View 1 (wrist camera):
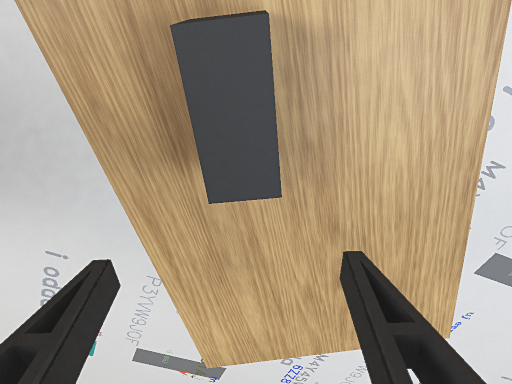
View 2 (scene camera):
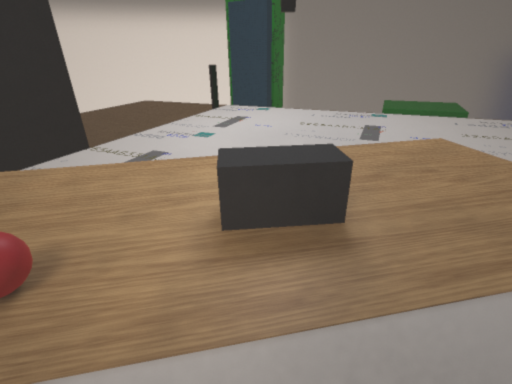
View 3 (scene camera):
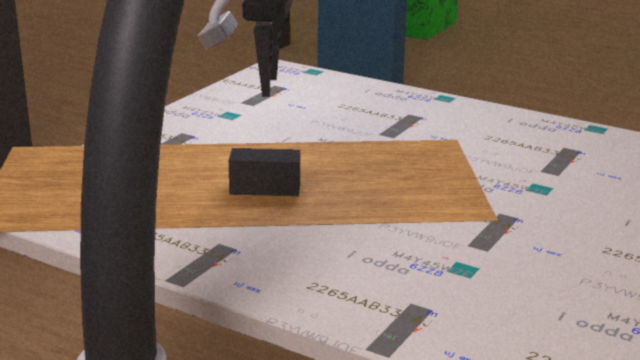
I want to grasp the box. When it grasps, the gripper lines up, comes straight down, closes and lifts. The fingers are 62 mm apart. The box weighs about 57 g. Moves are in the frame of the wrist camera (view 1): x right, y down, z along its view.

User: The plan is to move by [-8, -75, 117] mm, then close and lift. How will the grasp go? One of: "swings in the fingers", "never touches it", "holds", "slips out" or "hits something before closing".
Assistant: holds

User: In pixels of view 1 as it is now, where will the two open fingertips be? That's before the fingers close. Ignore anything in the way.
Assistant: [184, 111] and [279, 107]
